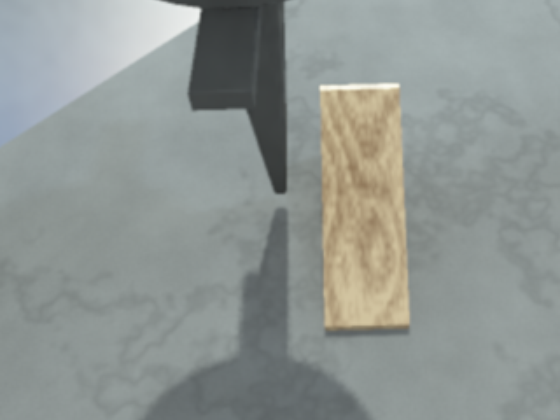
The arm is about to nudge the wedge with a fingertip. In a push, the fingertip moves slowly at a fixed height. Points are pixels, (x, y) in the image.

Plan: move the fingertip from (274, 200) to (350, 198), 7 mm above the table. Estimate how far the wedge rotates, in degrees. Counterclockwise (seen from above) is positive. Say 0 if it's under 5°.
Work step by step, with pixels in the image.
In the image, it goes mostly right.
The center of mass is at (362, 188). Projected to the push's height, it's at (362, 197).
The push's line passes through the center of mass.
Pushing right, through the center of mass, slides it with almost no turn.
Answer: 0
